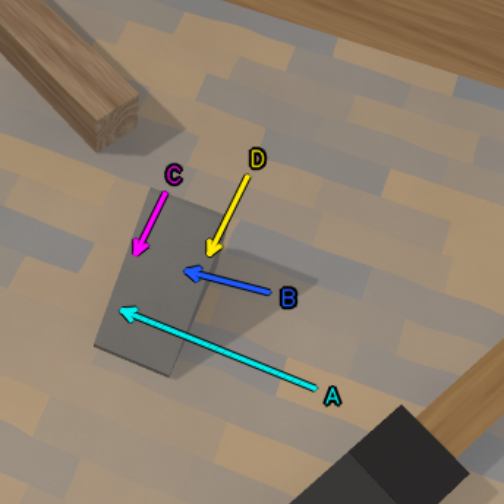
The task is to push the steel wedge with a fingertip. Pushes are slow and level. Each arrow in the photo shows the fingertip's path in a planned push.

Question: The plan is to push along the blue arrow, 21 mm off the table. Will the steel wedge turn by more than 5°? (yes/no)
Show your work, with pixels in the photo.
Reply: The push goes from (268, 292) to (186, 271).
In the photo, it goes mostly left.
The center of mass is at (166, 274). Projected to the push's height, it's at (167, 265).
The push's line passes through the center of mass.
Pushing left, through the center of mass, slides it with almost no turn.
Answer: no
